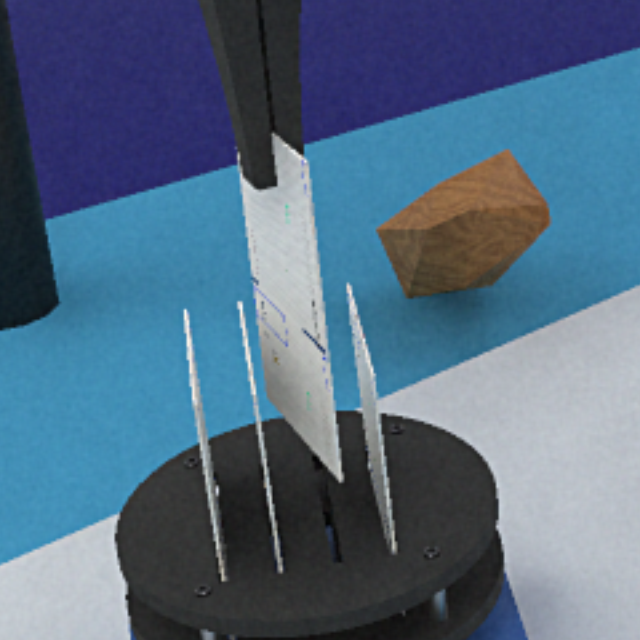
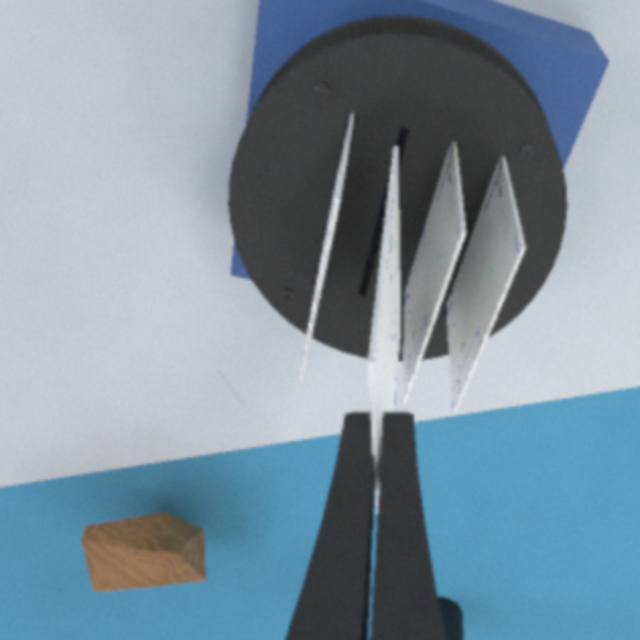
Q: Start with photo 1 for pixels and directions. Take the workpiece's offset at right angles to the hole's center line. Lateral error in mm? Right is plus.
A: -3.7 mm

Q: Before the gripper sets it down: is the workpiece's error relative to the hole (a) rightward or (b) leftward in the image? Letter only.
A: b

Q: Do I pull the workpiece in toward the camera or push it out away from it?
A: Push it out away from the camera, 6.4 mm.

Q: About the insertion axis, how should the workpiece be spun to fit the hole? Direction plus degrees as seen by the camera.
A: CW 15.4°

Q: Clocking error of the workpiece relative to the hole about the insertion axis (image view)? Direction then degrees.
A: CCW 15.4 deg

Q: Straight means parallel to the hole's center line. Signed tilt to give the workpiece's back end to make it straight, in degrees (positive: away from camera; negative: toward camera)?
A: -1.9°
